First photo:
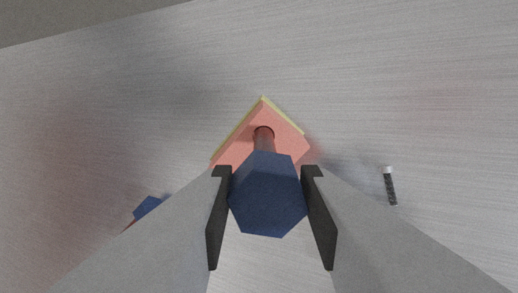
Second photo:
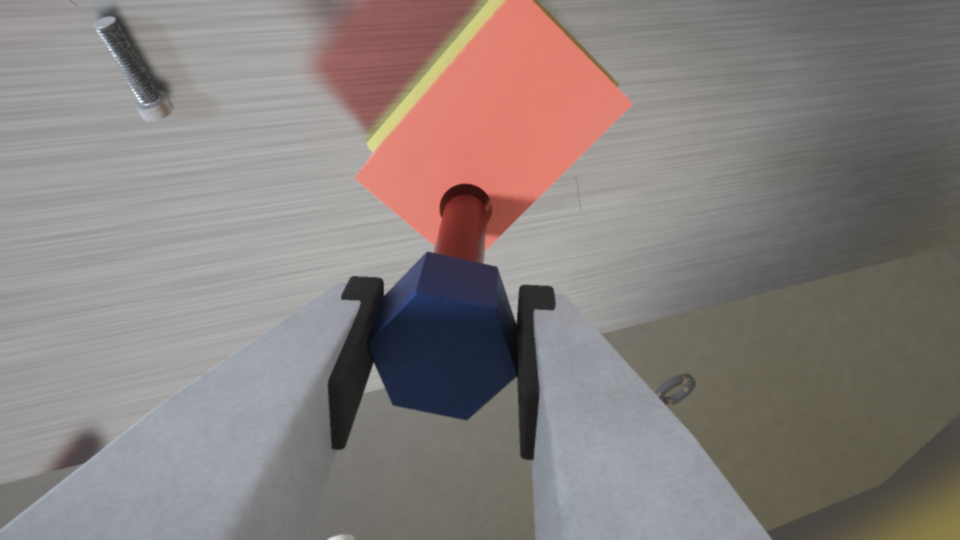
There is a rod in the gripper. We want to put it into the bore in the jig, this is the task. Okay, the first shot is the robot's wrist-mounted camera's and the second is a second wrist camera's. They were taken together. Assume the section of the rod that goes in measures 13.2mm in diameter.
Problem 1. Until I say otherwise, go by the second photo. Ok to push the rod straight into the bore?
Yes. It's lined up and straight, so guide it straight in.
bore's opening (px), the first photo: (263, 136)
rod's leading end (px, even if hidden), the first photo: (263, 135)
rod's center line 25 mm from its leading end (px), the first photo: (264, 148)
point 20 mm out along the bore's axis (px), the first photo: (264, 145)
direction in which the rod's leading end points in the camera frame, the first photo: [0.00, -0.31, 0.95]
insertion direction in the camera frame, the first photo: [0.00, -0.31, 0.95]
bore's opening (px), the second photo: (465, 209)
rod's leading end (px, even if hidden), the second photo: (465, 214)
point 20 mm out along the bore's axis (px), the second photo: (462, 231)
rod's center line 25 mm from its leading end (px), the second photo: (460, 244)
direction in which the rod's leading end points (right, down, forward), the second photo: [0.03, -0.40, 0.91]
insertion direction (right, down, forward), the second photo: [0.03, -0.40, 0.91]
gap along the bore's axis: 2.0 mm
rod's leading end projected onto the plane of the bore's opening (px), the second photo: (465, 212)
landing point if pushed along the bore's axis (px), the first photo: (263, 135)

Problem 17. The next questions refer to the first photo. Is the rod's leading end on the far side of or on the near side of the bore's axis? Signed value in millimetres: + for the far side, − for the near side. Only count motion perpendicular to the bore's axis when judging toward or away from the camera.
-1.0
